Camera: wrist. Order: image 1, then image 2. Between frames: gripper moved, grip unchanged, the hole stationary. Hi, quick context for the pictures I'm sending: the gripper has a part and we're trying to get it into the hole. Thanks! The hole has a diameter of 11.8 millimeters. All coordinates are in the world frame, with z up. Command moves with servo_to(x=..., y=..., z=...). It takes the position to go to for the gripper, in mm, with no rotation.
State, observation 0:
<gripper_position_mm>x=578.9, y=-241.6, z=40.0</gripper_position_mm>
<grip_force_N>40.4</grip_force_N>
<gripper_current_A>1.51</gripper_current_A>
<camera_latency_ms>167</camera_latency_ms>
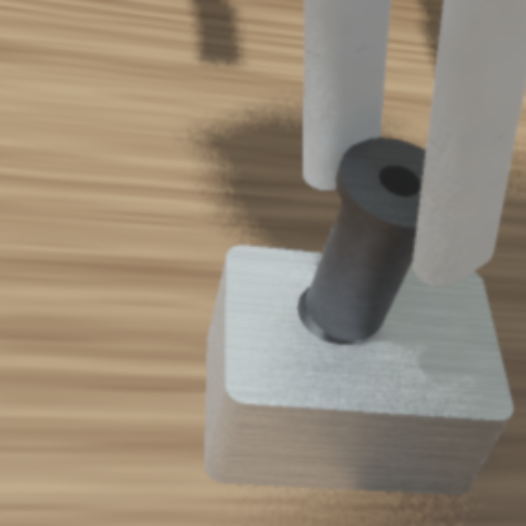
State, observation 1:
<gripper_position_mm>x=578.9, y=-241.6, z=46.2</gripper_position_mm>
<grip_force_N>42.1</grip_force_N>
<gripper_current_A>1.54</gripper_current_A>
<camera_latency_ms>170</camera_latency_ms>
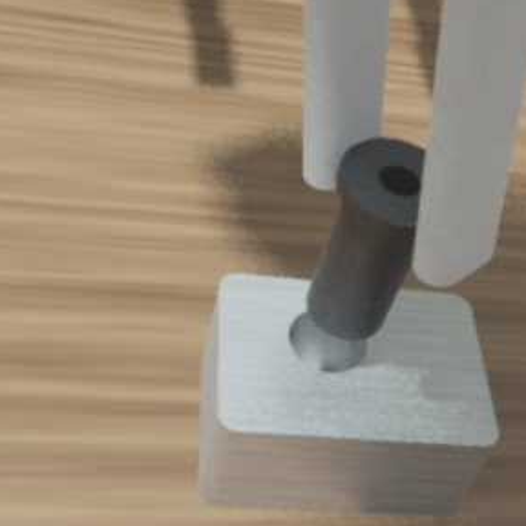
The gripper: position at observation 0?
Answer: x=578.9, y=-241.6, z=40.0
